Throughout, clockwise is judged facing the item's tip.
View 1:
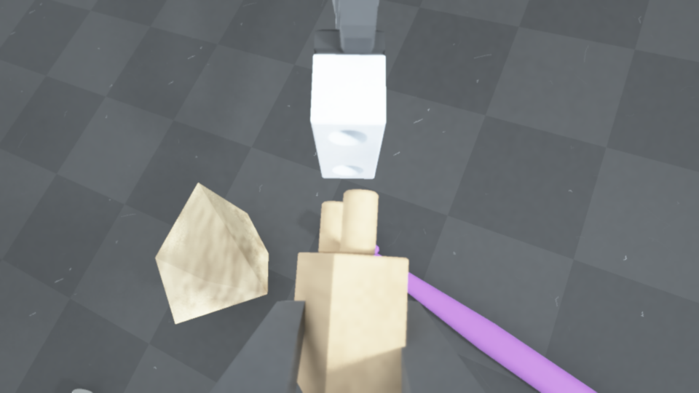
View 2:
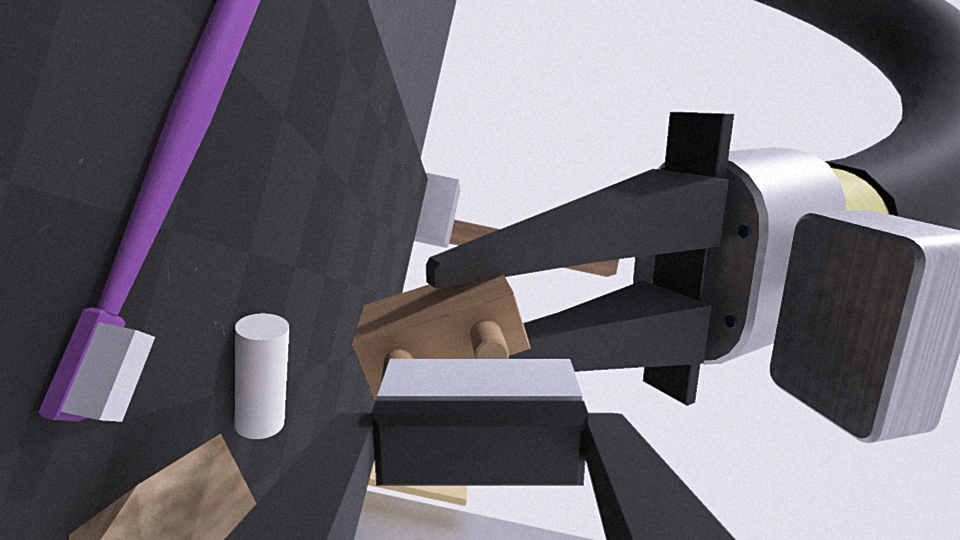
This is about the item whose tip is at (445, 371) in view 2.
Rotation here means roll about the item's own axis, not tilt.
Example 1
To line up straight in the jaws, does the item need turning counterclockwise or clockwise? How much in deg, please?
Clockwise, 17°
